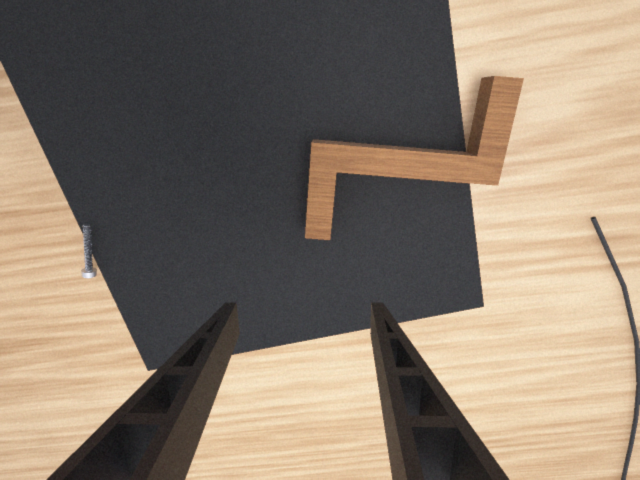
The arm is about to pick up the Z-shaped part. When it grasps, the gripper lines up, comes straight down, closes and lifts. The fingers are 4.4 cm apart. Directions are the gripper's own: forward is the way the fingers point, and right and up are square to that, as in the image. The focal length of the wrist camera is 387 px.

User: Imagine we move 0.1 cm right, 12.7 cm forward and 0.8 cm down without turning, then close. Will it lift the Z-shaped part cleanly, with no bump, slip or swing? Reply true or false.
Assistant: true

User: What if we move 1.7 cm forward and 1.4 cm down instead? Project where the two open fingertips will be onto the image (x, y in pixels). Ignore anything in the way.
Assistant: (251, 326) and (365, 326)

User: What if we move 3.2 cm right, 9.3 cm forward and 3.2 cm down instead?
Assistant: (333, 281) and (409, 280)

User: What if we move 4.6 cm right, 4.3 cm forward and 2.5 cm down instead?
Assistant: (364, 315) and (462, 315)

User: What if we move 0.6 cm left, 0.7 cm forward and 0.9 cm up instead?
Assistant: (222, 283) and (350, 282)

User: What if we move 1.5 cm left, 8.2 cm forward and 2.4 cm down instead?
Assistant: (250, 277) and (329, 277)

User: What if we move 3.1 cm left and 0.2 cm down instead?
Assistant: (146, 323) and (276, 323)

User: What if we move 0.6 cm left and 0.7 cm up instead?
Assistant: (217, 298) and (351, 298)

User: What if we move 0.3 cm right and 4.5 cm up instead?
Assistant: (235, 184) and (385, 182)
